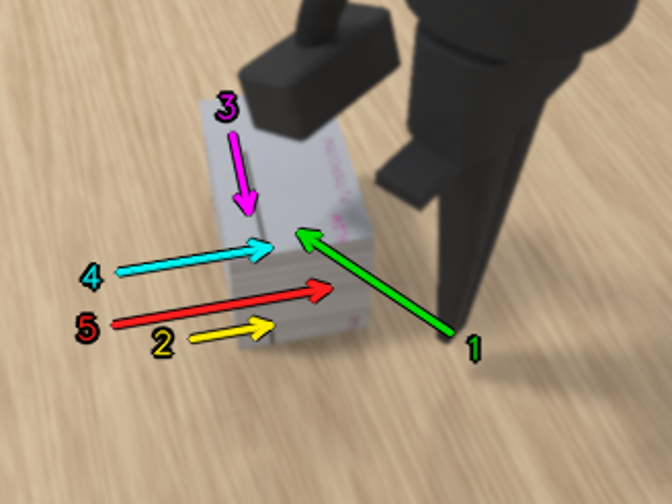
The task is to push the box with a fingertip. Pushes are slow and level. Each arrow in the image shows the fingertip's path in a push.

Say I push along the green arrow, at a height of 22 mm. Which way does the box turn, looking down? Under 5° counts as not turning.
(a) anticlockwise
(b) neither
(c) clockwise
c
